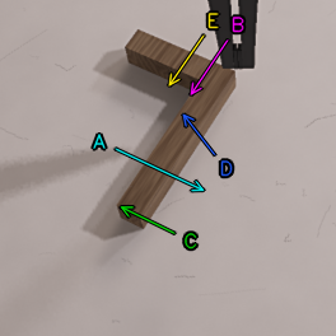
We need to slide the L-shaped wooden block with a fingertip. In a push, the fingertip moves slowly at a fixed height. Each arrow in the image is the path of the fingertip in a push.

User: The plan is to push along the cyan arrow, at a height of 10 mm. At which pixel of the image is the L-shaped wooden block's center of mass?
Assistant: (176, 115)

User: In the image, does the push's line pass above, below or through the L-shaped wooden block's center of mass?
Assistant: Below it

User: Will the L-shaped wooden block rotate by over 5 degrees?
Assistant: Yes
